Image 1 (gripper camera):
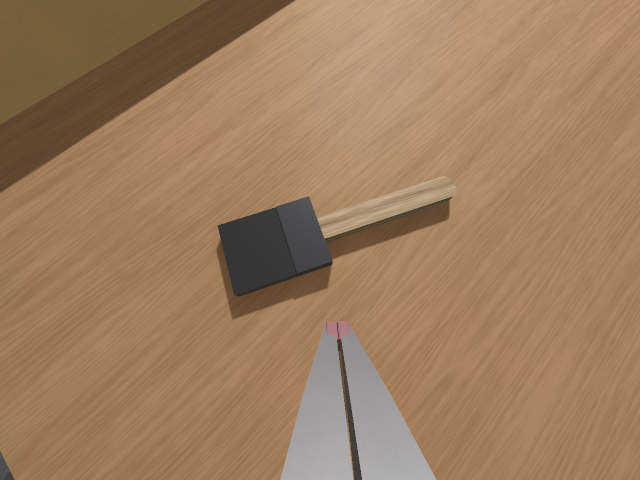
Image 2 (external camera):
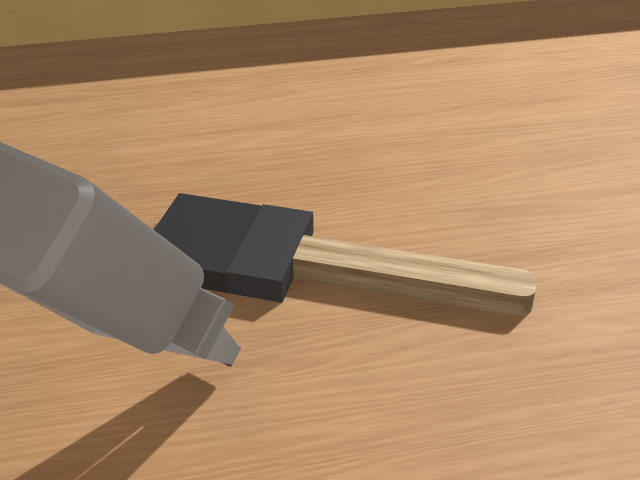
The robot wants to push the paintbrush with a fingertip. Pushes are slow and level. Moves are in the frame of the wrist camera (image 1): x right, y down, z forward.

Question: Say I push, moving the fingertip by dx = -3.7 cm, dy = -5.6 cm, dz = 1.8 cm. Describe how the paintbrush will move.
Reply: It slides, and turns clockwise by about 15° (seen from above).

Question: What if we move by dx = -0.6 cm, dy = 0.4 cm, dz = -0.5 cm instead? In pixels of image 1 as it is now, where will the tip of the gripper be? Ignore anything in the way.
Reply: (328, 336)

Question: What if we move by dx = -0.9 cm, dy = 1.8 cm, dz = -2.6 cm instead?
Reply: (324, 375)

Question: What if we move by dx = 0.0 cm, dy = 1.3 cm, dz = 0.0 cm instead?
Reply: (336, 346)
